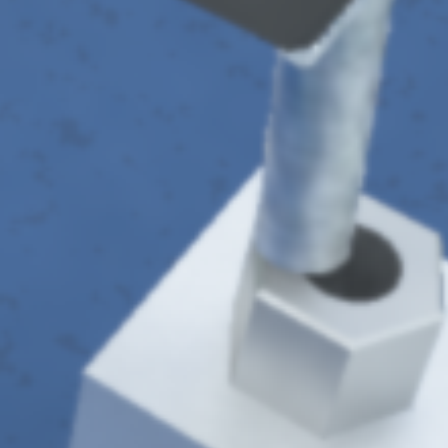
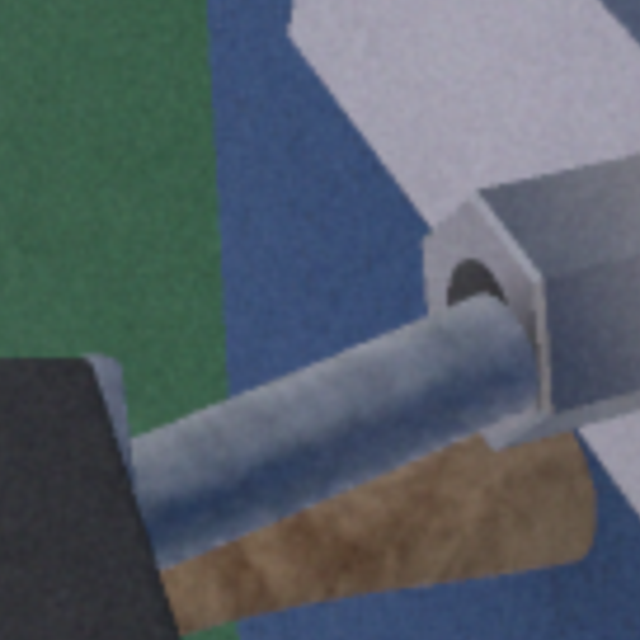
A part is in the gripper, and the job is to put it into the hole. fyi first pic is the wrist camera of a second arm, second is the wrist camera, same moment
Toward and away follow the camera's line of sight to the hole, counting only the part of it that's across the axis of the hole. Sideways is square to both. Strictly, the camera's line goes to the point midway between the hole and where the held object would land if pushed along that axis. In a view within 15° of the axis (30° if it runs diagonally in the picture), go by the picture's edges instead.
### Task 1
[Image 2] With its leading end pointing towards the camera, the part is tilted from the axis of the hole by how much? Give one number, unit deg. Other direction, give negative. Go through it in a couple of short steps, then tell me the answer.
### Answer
If it were straight, the part would be seen about 62° from end-on
It's seen about 61° from end-on
Its rear end leans 62 - 61 = 1° closer to the camera, so its leading end points farther from the camera
Answer: -1
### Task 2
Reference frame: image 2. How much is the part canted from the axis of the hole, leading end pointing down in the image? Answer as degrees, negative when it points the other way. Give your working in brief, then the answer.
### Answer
Leading end at [500, 352]
20 mm back along its center line: [185, 488]
If it were straight, that would be at [166, 433]
The difference has a component of 57.8 px down in the image
At about 19.28 px/mm, that's 57.8 / 19.28 = 3.0 mm
Its rear end leans asin(3.0 / 20) = 9° that way, so its leading end points up in the image
Answer: -9
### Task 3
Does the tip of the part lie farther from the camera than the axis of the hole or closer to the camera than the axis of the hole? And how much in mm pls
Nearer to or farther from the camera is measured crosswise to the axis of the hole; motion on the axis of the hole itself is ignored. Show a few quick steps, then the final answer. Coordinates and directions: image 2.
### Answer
Image 2: leading end at [500, 352], hole at [480, 324]
Image 1: leading end at [301, 240], hole at [349, 261]
Let g be the gap along the axis, d the offset away from image 2's camera, and s the offset downward in image 2
s ≈ 1.8 mm
In image 2 it looks -0.8 mm out along the axis: 0.89 g + 0.46 d = -0.8
In image 1 it looks -3.6 mm across the axis (right is positive): 0.84 d - 0.54 s = -3.6
Solving: g = 0.7 mm, d = -3.1 mm
Answer: 3.1 mm closer
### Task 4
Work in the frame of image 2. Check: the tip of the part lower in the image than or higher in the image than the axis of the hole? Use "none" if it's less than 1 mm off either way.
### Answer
lower
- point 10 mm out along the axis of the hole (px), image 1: [378, 172]
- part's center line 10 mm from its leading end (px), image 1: [317, 136]
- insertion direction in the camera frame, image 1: [0.03, 0.68, 0.74]
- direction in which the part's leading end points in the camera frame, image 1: [0.06, 0.78, 0.63]
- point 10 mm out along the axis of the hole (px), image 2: [322, 362]
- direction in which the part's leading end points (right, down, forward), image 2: [0.90, -0.28, 0.32]
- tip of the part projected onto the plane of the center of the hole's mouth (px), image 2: [513, 349]
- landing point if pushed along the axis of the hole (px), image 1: [299, 247]
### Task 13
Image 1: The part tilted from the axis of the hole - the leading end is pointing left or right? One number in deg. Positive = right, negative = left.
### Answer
5
